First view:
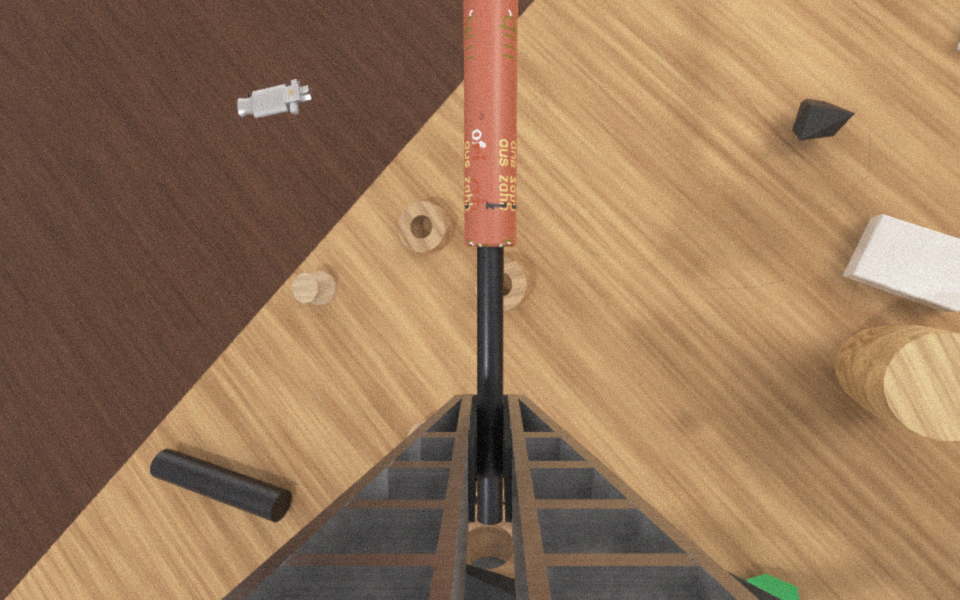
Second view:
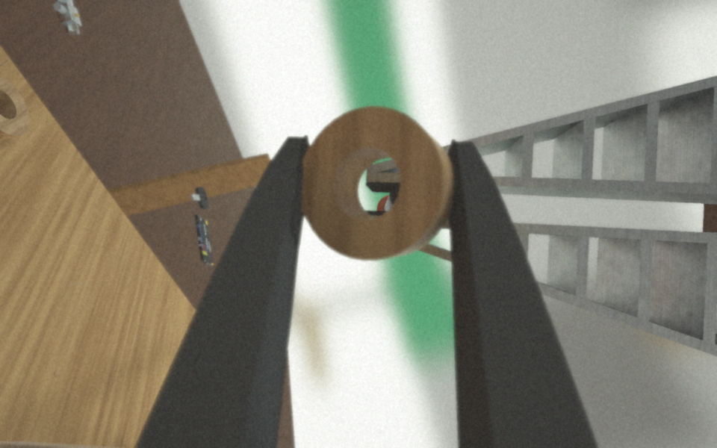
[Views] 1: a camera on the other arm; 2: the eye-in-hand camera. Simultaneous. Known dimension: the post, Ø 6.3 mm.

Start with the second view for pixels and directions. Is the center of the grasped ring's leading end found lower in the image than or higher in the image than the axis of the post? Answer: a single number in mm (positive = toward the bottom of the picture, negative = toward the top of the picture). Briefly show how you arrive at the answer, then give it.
Leading end at (387, 189), post at (403, 196)
Gap along the axis ≈ 9.2 mm
Pushed straight on, it lands at (386, 193)
Its miss has a component of 2.9 px toward the top of the picture
Scale that way ≈ 4.29 px/mm
Offset = 2.9 / 4.29 = 0.7 mm
Answer: -0.7
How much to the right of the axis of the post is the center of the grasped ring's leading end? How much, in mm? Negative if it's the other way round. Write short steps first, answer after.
Leading end at (387, 189), post at (403, 196)
Gap along the axis ≈ 9.2 mm
Pushed straight on, it lands at (386, 193)
Its miss has a component of 16.7 px left
Scale that way ≈ 4.3 px/mm
Offset = 16.7 / 4.3 = 3.9 mm
Answer: -3.9
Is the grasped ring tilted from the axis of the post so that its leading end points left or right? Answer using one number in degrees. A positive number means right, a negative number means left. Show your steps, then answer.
Leading end at (387, 189)
10 mm back along its center line: (370, 184)
If it were straight, that would be at (389, 184)
The difference has a component of 18.9 px left
At about 5.36 px/mm, that's 18.9 / 5.36 = 3.5 mm
Its back end leans asin(3.5 / 10) = 20° that way, so its leading end points right
Answer: 20
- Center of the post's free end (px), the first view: (489, 518)
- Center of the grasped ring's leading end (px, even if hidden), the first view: (488, 545)
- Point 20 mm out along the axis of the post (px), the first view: (489, 595)
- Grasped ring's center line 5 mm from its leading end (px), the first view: (488, 559)
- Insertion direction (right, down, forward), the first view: [0.00, -1.00, -0.10]
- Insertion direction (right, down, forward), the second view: [0.04, 0.02, 1.00]
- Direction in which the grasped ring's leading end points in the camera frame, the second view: [0.39, 0.02, 0.92]
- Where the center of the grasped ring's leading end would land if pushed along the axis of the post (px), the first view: (488, 510)
